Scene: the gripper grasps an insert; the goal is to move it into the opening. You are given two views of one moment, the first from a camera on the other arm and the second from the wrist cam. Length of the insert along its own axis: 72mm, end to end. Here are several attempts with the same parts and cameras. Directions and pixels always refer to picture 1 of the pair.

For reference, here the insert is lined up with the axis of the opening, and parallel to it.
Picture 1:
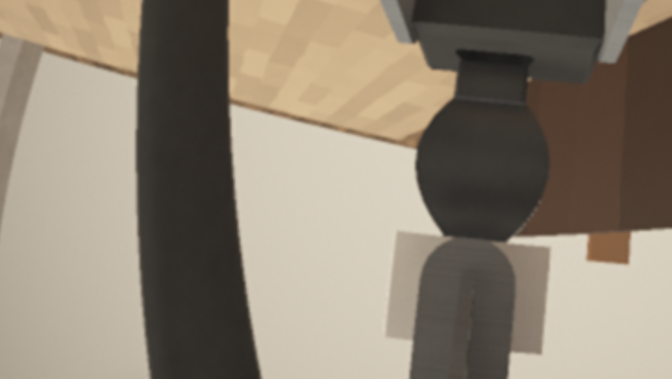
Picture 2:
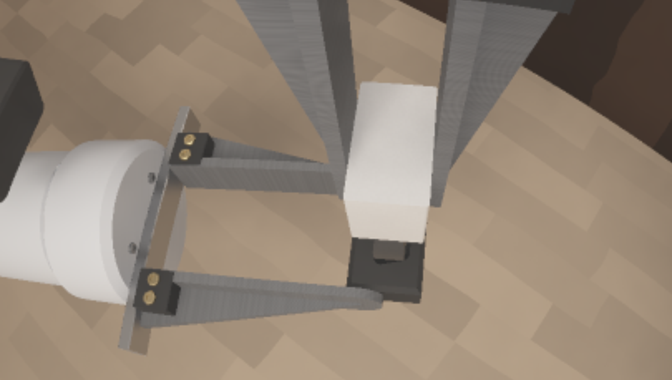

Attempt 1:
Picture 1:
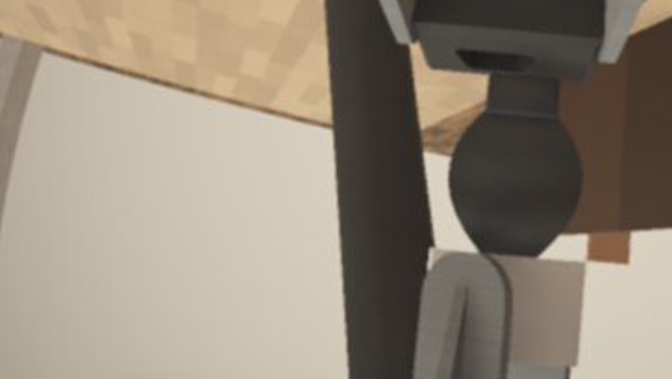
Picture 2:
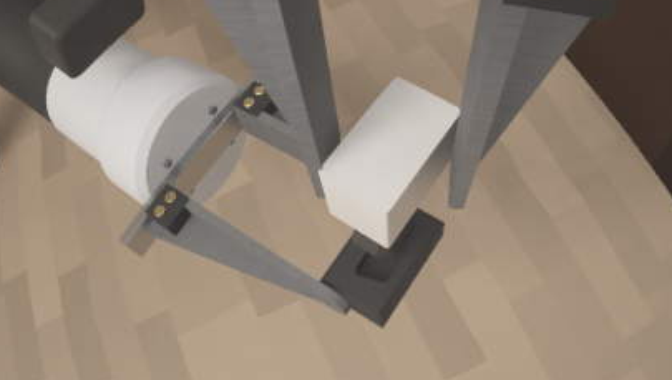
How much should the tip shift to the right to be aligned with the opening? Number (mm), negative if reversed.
-8.5
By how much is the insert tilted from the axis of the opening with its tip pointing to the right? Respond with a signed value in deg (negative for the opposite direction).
0
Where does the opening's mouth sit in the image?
(495, 61)
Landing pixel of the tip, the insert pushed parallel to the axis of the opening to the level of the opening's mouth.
(525, 64)

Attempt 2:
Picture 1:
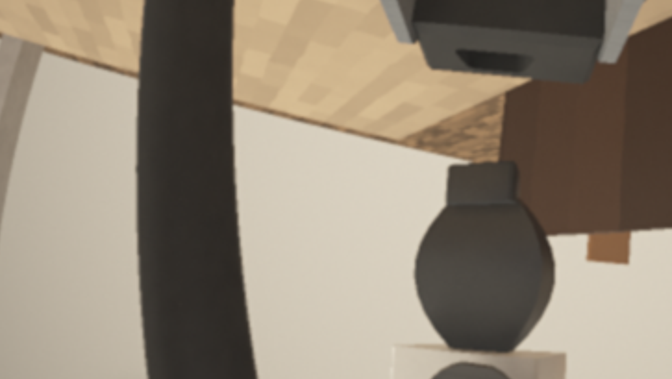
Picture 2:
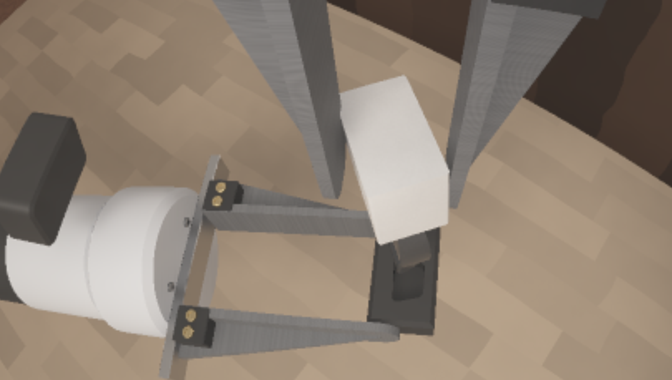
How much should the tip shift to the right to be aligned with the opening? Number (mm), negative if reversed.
-1.5
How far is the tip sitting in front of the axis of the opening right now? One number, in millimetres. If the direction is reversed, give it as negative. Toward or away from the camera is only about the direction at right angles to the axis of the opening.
0.9
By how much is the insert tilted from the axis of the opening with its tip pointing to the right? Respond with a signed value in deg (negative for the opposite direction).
-3
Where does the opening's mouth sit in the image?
(495, 61)
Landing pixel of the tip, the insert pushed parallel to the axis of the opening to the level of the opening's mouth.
(500, 61)

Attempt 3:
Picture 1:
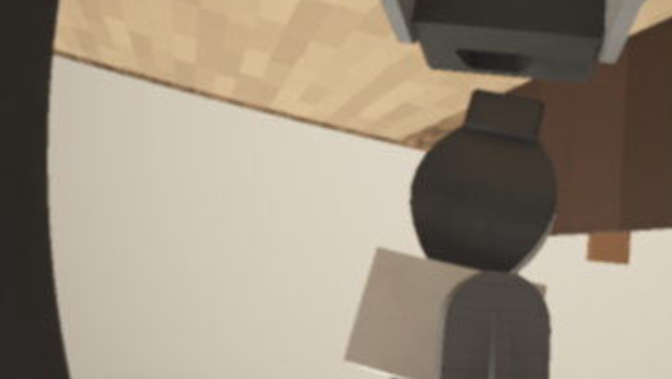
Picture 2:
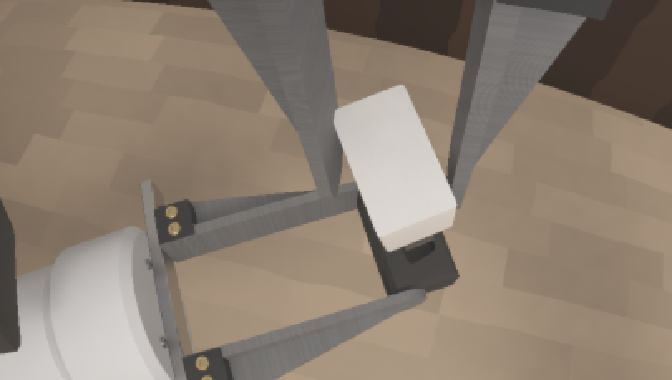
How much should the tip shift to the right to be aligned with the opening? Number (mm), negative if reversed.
-5.1
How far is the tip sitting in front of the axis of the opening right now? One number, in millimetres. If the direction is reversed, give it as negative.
4.6
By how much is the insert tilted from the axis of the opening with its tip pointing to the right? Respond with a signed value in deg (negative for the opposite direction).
8
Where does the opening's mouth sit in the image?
(495, 61)
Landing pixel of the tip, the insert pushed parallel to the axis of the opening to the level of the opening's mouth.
(514, 57)
